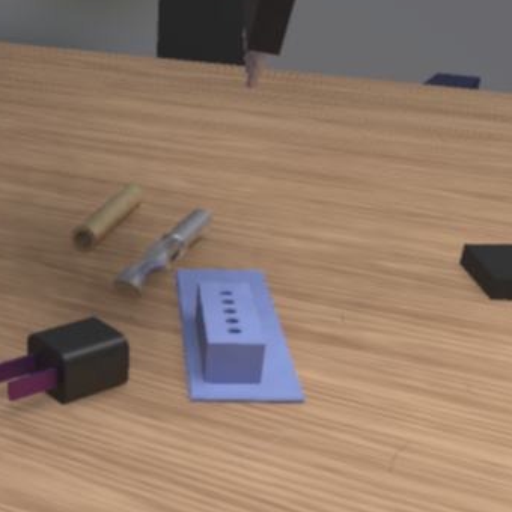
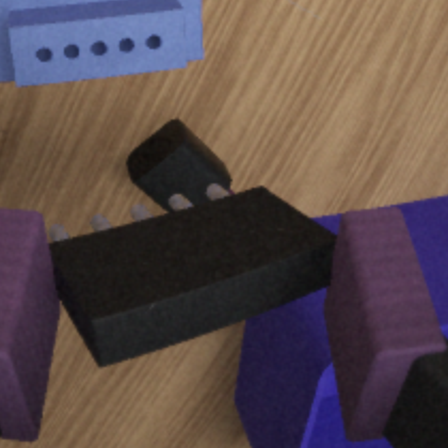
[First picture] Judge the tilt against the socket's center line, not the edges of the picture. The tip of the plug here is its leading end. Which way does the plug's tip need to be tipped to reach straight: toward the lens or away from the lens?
Toward the lens, by 14°.

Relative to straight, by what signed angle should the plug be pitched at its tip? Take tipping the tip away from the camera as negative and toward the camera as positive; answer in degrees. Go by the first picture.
+14°

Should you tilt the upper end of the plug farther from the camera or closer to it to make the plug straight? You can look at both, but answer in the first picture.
farther

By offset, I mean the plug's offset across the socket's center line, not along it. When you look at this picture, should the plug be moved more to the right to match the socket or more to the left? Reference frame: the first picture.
right

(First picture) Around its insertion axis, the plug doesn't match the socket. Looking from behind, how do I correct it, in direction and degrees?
Counter-clockwise by 2°

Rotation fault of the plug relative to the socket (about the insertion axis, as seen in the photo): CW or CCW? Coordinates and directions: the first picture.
CW

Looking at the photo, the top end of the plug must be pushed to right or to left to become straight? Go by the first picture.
left
